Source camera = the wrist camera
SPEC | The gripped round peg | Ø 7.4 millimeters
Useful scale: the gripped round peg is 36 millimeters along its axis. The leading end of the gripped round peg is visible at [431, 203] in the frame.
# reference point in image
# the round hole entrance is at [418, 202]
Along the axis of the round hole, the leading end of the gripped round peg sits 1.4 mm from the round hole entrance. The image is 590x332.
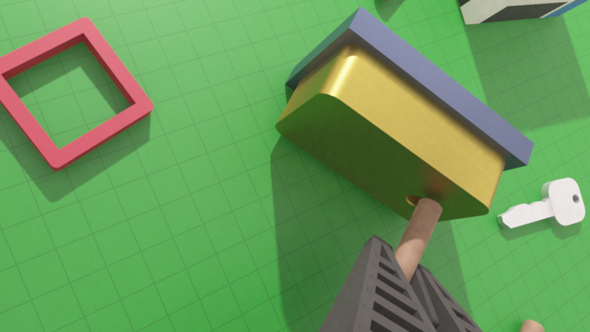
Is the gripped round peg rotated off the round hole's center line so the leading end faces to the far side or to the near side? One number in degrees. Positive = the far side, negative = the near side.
2
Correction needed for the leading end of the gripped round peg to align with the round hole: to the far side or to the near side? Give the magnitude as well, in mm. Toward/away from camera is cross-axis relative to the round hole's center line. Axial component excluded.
5.7 mm to the far side
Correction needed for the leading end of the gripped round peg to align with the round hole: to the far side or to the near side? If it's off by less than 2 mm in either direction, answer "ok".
Far side
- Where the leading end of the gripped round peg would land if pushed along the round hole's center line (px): [432, 199]
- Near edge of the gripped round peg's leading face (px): [433, 199]
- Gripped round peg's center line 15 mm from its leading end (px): [412, 245]
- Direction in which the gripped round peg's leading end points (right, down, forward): [0.48, -0.78, 0.39]
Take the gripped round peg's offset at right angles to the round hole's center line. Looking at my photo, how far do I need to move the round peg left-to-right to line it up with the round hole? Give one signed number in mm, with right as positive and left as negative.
-3.7 mm
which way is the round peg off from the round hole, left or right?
right
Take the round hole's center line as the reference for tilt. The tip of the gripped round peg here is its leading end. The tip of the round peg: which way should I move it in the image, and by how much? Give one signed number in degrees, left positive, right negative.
3°
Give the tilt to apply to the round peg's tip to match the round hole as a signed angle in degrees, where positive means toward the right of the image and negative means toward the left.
-3°
